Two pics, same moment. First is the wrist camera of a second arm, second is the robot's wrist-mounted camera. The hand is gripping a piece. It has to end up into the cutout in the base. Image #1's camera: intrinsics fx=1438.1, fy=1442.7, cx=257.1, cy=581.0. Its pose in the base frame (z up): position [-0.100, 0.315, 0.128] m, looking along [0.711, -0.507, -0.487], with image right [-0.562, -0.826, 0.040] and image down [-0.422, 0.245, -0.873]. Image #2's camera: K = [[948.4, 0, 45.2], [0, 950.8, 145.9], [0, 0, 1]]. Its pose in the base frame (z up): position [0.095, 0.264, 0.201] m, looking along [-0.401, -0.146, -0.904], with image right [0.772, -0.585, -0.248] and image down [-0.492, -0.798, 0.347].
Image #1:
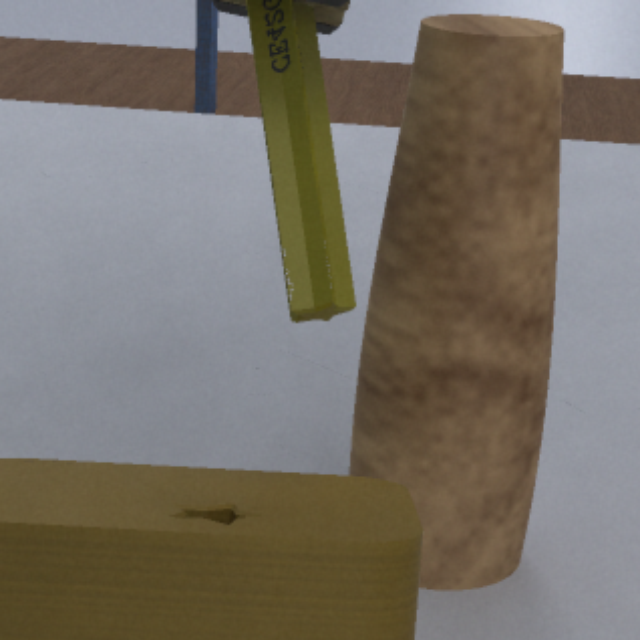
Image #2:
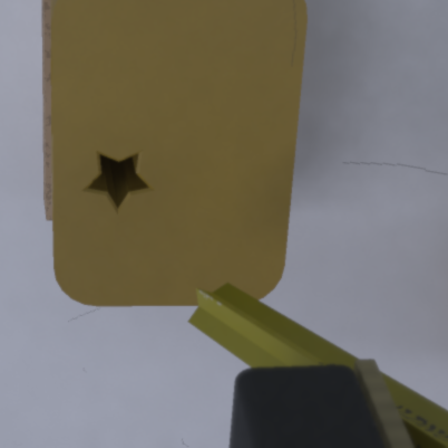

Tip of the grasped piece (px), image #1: (320, 315)
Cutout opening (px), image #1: (214, 512)
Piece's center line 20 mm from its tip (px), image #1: (299, 164)
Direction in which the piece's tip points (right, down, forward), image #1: [0.14, 0.99, -0.07]
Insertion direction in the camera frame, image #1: [-0.05, 0.97, 0.25]
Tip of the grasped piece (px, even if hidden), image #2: (211, 307)
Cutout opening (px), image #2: (118, 179)
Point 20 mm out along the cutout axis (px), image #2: (128, 228)
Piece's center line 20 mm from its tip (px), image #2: (279, 351)
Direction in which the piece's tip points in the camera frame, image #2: [-0.31, -0.15, 0.94]
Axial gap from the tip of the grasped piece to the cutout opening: 23.9 mm
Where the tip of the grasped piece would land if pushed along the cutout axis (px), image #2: (189, 239)
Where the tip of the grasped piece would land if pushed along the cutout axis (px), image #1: (309, 497)
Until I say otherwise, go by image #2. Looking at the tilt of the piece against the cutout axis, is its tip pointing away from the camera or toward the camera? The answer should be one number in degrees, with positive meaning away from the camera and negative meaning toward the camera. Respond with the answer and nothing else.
6
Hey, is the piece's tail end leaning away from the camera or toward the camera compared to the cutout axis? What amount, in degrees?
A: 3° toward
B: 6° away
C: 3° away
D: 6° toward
D
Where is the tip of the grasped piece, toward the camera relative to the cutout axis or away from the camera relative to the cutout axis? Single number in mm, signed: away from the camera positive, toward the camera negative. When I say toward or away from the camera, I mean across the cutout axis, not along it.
15.0
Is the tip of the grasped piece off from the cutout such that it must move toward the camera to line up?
Yes
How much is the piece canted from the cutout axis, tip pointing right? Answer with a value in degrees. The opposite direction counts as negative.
-20
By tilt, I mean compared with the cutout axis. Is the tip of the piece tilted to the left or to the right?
The tip is tilted to the left.
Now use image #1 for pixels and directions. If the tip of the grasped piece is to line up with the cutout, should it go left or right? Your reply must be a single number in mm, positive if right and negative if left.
-12.2
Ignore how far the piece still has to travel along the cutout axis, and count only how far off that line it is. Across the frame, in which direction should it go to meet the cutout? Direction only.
left
